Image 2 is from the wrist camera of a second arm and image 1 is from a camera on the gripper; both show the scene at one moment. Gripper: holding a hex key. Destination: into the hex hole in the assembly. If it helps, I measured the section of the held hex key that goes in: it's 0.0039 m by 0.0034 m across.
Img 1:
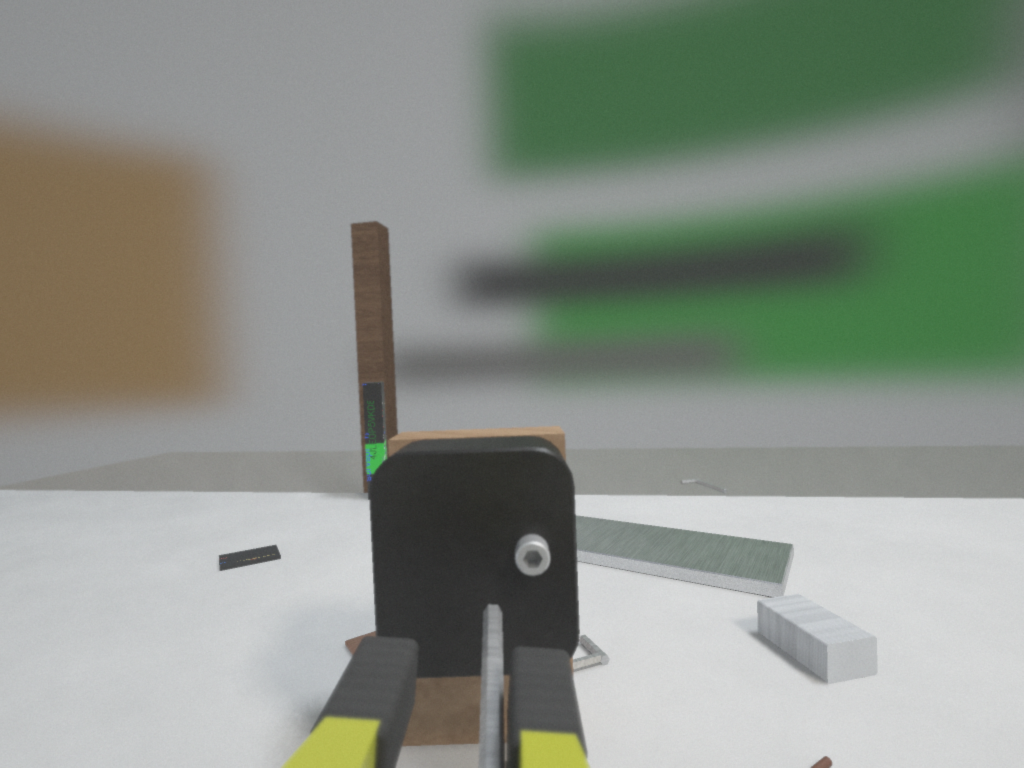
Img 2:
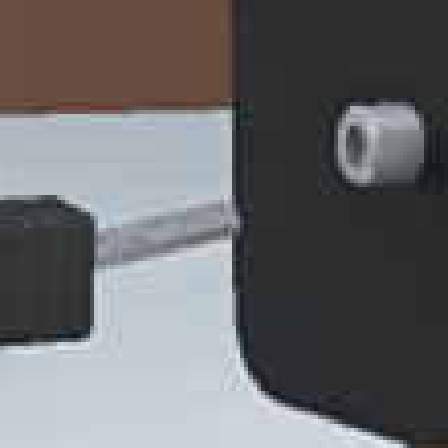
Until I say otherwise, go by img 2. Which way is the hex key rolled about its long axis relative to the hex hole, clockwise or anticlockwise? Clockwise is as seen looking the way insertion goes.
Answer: clockwise
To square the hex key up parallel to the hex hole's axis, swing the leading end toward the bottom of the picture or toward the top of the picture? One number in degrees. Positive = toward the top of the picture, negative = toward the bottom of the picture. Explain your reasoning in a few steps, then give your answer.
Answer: Leading end at x=232, y=217
10 mm back along its center line: x=144, y=239
If it were straight, that would be at x=142, y=223
The difference has a component of 16.1 px toward the bottom of the picture
At about 10.08 px/mm, that's 16.1 / 10.08 = 1.6 mm
Its rear end leans asin(1.6 / 10) = 9° that way, so its leading end points toward the top of the picture
Answer: -9
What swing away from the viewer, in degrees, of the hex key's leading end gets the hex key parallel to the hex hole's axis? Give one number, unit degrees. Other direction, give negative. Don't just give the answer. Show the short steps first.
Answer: Leading end at x=232, y=217
10 mm back along its center line: x=144, y=239
If it were straight, that would be at x=142, y=223
The difference has a component of 0.5 px toward the viewer
At about 4.28 px/mm, that's 0.5 / 4.28 = 0.1 mm
Its rear end leans asin(0.1 / 10) = 1° that way, so its leading end points away from the viewer
Answer: -1
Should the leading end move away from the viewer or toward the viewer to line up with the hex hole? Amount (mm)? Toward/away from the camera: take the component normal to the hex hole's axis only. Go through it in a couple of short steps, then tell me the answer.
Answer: Img 2: leading end at x=232, y=217, hex hole at x=354, y=145
Img 1: leading end at x=492, y=611, hex hole at x=532, y=559
Let g be the gap along the axis, d the offset away from img 2's camera, and s the offset downward in img 2
s ≈ 6.5 mm
In img 2 it looks 12.7 mm out along the axis: 0.88 g + 0.48 d - 0.01 s = 12.7
In img 1 it looks -9.7 mm across the axis (right is positive): -1.0 d + 0.06 s = -9.7
Solving: g = 9.0 mm, d = 10.1 mm
Answer: 10.1 mm toward
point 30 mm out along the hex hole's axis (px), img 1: x=539, y=622
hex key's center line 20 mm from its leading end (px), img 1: x=492, y=680
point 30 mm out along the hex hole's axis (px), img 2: x=77, y=159
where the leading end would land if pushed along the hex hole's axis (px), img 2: x=311, y=212
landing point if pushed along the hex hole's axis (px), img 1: x=494, y=593
